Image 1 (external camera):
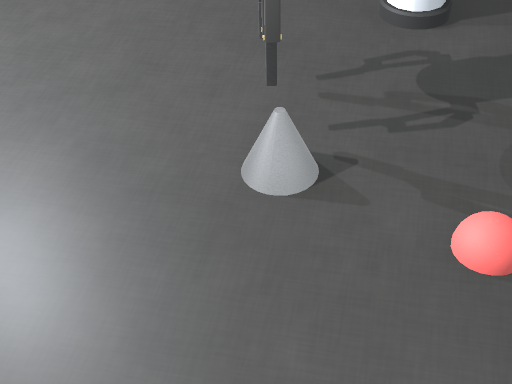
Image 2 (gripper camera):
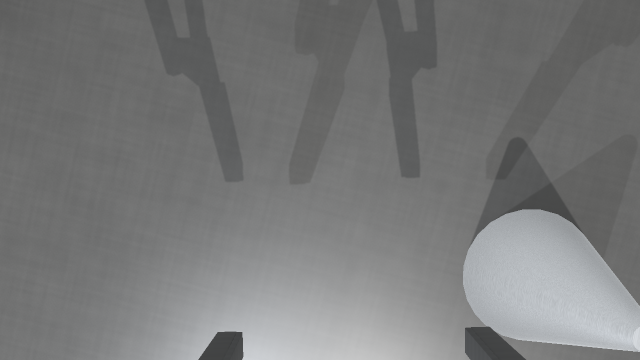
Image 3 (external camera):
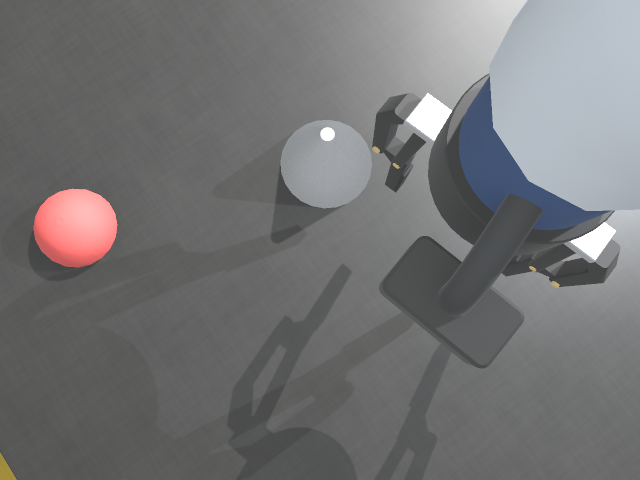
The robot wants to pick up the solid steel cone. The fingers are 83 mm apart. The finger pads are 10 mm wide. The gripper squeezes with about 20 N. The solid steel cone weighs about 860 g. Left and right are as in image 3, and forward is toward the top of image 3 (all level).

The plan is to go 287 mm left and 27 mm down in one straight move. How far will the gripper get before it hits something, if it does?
All the way
